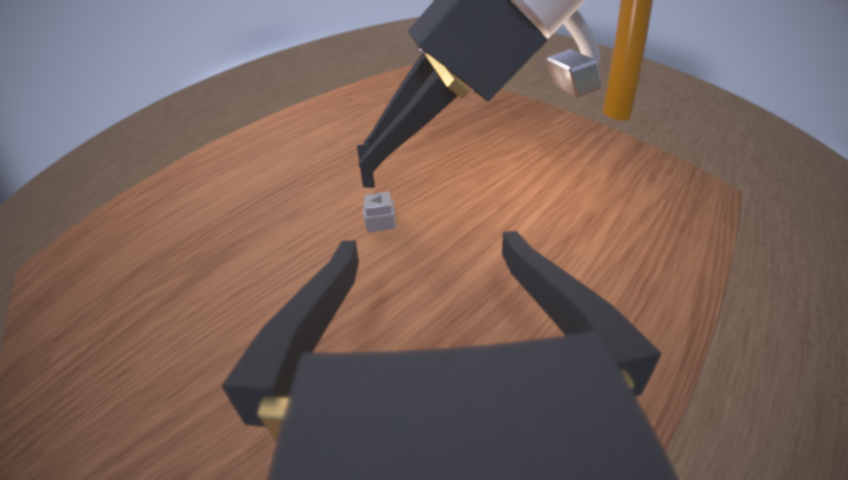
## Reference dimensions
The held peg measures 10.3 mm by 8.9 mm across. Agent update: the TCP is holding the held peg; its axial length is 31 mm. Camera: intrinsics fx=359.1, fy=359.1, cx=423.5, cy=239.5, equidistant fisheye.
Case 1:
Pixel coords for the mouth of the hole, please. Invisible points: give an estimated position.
[377, 199]
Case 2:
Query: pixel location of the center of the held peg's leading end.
[370, 186]
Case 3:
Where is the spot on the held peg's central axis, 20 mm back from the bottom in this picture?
[367, 159]
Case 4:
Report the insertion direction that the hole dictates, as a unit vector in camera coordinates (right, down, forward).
[0.05, 0.73, 0.68]
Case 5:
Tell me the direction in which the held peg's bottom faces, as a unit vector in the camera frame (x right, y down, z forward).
[0.09, 0.91, 0.40]
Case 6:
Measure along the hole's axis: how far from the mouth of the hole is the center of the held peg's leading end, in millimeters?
11.9 mm
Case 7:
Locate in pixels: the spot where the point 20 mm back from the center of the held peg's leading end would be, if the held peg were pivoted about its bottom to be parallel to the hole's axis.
[367, 162]
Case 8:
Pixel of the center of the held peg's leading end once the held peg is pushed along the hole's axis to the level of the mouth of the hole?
[373, 199]
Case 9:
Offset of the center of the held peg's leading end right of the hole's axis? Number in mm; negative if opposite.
-3.0
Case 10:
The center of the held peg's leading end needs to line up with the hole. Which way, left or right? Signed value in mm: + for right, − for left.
+3.0
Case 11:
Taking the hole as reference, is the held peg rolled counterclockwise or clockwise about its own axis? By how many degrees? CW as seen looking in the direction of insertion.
Hard to tell from this view: probably between 10.0° clockwise and 18.0° counterclockwise. I'd look again from closer, or from another side.
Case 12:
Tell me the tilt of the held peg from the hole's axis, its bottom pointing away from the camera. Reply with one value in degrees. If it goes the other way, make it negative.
-19.2
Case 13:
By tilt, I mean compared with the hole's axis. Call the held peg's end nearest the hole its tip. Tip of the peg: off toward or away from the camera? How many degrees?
Toward, 19.2°
